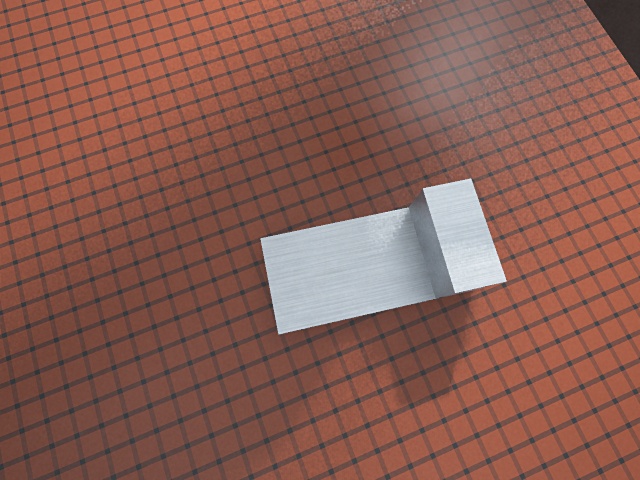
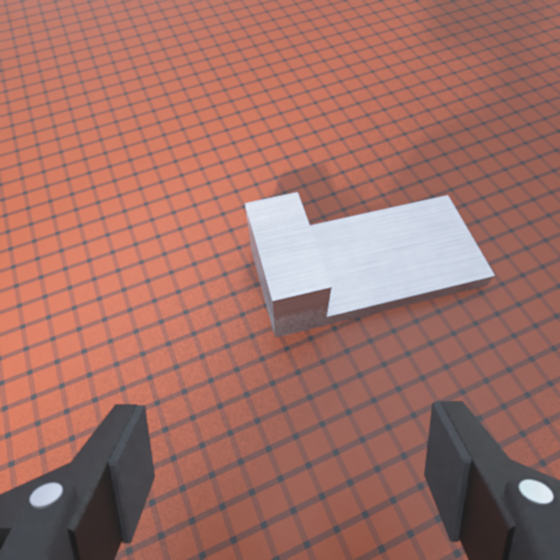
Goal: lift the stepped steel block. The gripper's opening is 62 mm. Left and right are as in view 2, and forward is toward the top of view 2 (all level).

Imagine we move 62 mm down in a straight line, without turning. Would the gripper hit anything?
No.
